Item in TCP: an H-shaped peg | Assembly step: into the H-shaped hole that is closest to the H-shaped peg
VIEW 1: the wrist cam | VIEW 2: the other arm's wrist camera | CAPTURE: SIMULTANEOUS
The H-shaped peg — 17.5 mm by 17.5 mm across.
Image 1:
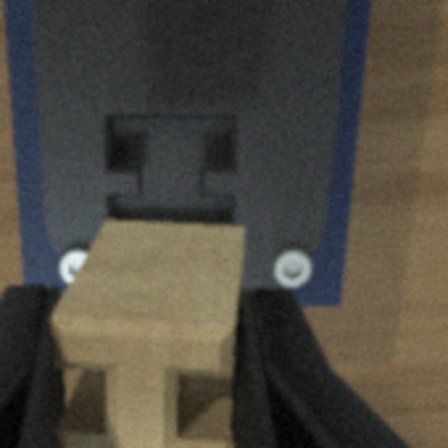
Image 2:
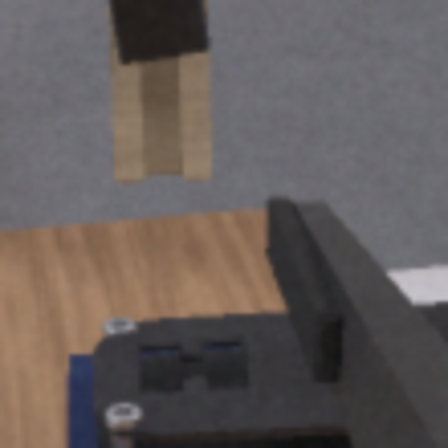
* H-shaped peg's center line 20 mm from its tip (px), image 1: [159, 342]
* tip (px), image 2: [162, 172]
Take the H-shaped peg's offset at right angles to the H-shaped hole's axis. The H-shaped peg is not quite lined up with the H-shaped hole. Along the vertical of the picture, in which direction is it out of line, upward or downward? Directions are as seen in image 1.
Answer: Downward
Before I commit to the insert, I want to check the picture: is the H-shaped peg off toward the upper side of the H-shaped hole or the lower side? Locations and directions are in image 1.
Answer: It's off toward the lower side in the picture.
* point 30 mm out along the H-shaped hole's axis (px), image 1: [173, 238]
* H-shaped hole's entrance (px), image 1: [170, 183]
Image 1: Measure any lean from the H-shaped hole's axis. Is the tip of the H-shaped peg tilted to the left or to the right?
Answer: The tip is tilted to the right.
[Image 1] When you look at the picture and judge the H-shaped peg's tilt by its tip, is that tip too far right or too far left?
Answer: The tip is too far right.
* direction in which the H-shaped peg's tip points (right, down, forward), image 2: [0.05, 0.98, 0.17]
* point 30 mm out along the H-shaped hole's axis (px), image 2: [184, 218]
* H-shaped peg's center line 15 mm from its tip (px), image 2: [159, 93]
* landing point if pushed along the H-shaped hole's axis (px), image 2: [173, 365]
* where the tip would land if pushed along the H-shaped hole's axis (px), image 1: [170, 206]
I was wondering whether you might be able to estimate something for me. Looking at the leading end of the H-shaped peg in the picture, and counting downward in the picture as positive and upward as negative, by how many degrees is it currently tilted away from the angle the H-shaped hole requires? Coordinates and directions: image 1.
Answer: +2°
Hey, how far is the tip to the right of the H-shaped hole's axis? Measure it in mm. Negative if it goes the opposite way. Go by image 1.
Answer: 0.0
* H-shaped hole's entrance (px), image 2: [193, 364]
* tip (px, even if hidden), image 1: [174, 288]
